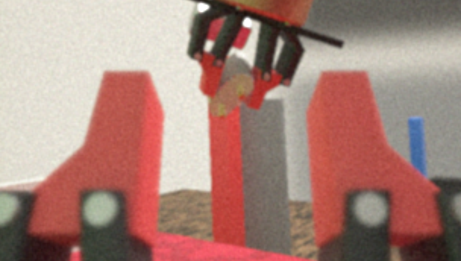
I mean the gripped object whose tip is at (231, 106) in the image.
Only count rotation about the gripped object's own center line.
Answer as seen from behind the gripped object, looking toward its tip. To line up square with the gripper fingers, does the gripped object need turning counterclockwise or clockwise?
Clockwise
